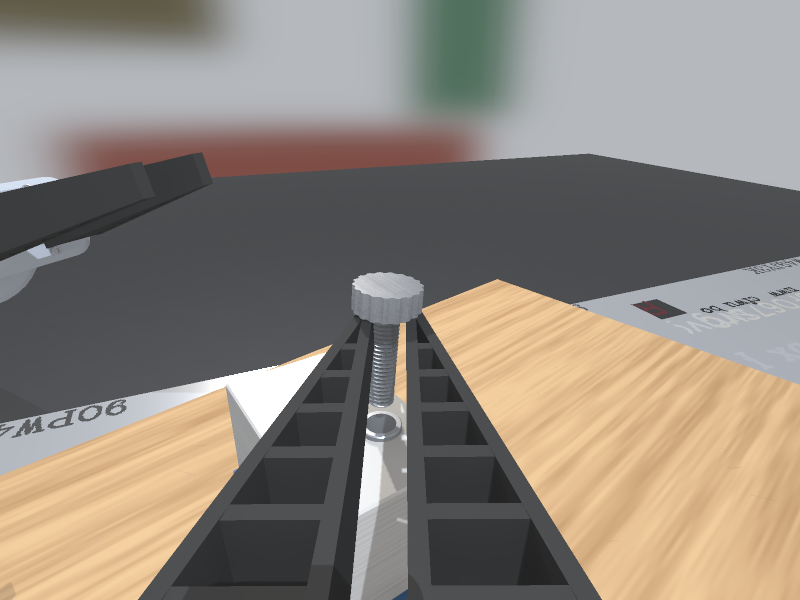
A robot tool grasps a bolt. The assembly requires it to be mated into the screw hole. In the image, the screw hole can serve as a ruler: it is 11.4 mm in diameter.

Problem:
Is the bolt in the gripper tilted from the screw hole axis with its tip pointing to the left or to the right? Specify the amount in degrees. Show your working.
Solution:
Tip at (380, 400)
30 mm back along its center line: (385, 327)
If it were straight, that would be at (379, 328)
The difference has a component of 5.7 px to the right
At about 2.9 px/mm, that's 5.7 / 2.9 = 2.0 mm
Its top leans asin(2.0 / 30) = 4° that way, so its tip points to the left
So: 4 degrees left
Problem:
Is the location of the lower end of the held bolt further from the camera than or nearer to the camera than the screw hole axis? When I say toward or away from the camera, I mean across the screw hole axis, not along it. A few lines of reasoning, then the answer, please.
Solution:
Tip at (380, 400), screw hole at (380, 423)
Gap along the axis ≈ 6.6 mm
Pushed straight in, it lands at (380, 414)
Its miss has a component of 8.5 px further from the camera
Scale that way ≈ 1.71 px/mm
Offset = 8.5 / 1.71 = 5.0 mm
So: Further
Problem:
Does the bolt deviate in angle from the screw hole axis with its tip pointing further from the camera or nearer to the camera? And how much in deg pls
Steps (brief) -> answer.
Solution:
Tip at (380, 400)
30 mm back along its center line: (385, 327)
If it were straight, that would be at (379, 328)
The difference has a component of 0.7 px further from the camera
At about 1.34 px/mm, that's 0.7 / 1.34 = 0.5 mm
Its top leans asin(0.5 / 30) = 1° that way, so its tip points nearer to the camera
So: 1 degree nearer
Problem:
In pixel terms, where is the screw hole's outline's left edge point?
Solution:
(365, 423)
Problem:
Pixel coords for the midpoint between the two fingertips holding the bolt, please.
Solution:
(390, 322)
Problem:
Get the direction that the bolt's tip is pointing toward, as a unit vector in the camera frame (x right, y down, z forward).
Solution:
[-0.07, 0.92, 0.39]
